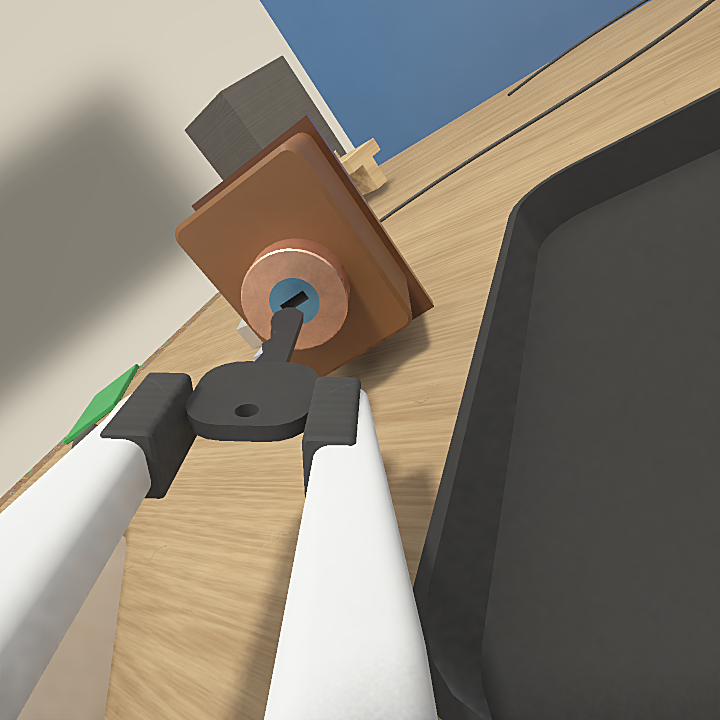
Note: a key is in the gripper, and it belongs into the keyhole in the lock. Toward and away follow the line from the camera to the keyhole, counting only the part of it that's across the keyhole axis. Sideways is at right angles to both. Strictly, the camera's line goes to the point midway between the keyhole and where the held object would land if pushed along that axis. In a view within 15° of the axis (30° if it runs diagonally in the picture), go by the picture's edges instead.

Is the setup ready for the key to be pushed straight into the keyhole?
No. Roll the key 34.9° anticlockwise, as seen from its tail end. Then push it straight in.

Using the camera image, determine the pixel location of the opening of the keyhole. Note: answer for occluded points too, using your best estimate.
[294, 302]

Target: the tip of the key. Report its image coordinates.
[291, 311]

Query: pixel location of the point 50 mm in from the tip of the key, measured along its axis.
[242, 430]

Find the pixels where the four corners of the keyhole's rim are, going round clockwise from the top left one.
[279, 305], [302, 290], [309, 298], [286, 313]

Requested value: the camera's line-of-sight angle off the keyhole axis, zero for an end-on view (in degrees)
23.2°

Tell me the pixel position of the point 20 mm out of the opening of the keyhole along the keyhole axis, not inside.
[282, 335]

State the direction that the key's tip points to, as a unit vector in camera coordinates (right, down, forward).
[0.04, -0.47, 0.88]

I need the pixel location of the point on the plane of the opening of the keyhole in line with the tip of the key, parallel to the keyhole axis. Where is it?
[294, 302]

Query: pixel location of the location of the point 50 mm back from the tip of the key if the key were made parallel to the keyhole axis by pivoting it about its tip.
[248, 432]
